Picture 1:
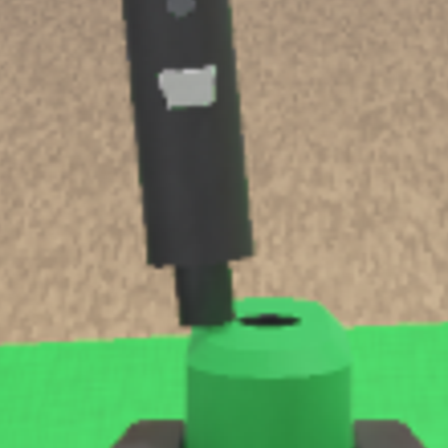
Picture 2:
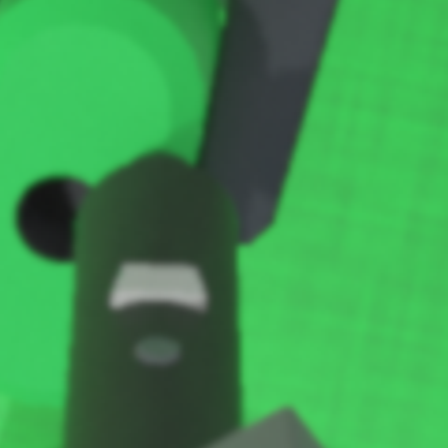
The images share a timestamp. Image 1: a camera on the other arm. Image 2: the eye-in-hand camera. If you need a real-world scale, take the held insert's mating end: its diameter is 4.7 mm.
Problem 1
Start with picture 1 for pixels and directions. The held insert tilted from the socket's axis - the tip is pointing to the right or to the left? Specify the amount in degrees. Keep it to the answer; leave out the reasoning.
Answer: Right, 5 degrees
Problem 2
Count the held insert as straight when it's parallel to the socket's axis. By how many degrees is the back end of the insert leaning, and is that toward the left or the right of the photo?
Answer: 5°, toward the left.
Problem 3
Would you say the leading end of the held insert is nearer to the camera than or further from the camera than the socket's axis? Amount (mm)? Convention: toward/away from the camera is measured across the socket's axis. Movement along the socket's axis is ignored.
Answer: Nearer, 3.2 mm
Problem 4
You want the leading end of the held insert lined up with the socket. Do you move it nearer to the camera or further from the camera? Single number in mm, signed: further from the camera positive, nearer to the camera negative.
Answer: 3.2
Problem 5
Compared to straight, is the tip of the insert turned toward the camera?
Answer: Yes
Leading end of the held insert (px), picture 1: (207, 323)
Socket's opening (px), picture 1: (269, 320)
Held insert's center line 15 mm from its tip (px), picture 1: (189, 140)
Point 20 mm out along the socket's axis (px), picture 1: (269, 81)
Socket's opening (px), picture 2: (61, 219)
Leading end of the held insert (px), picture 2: (158, 186)
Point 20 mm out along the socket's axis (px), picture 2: (14, 371)
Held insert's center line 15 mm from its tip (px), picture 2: (155, 320)
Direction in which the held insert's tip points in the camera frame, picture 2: [0.00, -0.32, 0.95]
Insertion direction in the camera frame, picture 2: [0.08, -0.23, 0.97]
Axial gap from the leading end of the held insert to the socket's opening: 0.4 mm
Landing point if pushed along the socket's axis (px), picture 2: (159, 183)
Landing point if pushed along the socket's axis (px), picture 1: (207, 328)
